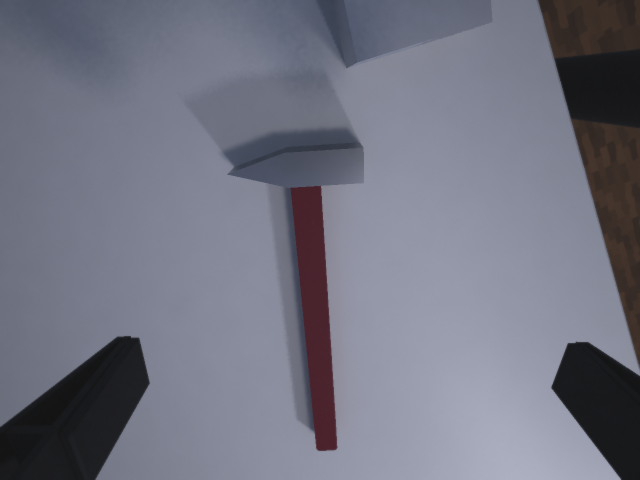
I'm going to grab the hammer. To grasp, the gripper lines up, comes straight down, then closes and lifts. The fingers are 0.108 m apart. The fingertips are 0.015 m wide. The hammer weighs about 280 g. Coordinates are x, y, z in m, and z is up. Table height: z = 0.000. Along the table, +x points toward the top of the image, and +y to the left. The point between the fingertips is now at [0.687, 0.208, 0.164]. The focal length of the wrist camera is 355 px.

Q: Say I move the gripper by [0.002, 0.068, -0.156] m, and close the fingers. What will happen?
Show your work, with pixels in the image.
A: Open fingertips: [148, 189] and [311, 192]
Their height above the table: 0.008 m
Way in: a finger hits the hammer at [312, 186].
Answer: A finger hits the hammer on the way in.
